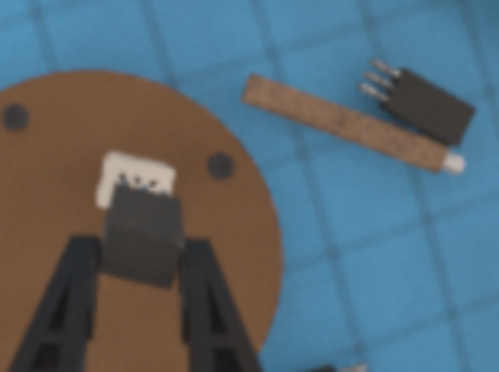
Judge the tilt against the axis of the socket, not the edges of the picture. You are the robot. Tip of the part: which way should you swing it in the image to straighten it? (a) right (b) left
b

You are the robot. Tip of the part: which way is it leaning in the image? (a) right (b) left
a

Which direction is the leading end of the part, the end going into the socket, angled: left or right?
right

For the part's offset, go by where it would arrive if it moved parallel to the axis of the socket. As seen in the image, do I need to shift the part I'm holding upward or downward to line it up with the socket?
downward

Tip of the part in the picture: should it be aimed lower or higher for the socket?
lower

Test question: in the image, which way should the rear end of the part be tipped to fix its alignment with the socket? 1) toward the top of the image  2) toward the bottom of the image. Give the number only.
1

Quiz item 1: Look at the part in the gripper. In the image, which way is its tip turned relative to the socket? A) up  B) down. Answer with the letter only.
A

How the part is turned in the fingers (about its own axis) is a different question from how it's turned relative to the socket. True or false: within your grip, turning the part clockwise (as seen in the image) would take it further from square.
True
